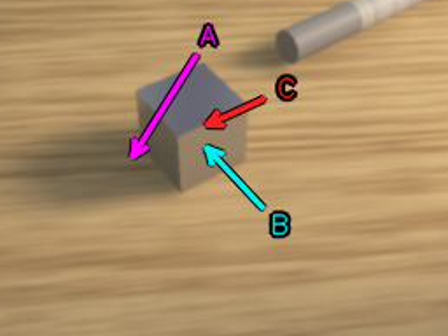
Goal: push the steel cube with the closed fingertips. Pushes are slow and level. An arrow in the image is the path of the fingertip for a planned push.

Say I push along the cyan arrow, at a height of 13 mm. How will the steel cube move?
It slides along with almost no turn.
